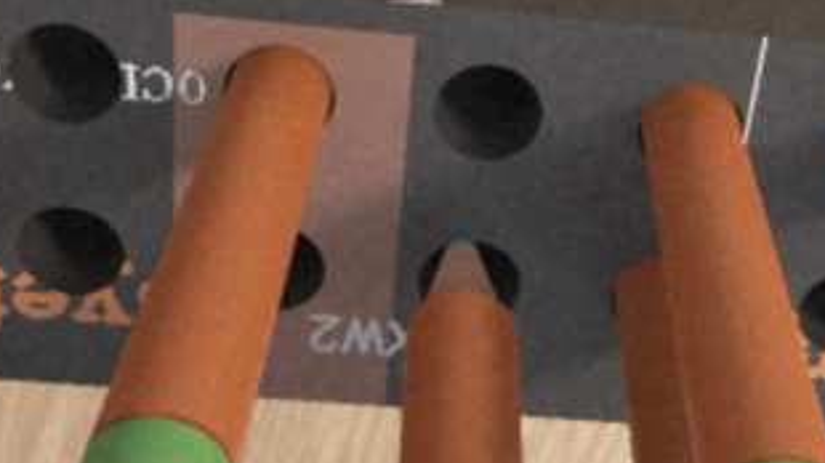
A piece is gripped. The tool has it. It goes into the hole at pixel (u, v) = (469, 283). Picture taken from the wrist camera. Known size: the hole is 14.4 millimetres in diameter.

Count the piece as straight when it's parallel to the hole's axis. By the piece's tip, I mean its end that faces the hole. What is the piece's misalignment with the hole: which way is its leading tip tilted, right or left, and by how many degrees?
Left, 2 degrees
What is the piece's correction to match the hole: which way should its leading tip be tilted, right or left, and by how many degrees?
Right, 2 degrees
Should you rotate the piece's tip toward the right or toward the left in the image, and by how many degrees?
Toward the right, 2°
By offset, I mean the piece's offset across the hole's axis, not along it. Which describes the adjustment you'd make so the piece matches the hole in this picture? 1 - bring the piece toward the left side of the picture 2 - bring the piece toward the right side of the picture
2
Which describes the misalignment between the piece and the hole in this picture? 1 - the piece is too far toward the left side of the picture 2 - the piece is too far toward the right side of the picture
1
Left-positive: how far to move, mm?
-1.5 mm
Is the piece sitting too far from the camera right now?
No
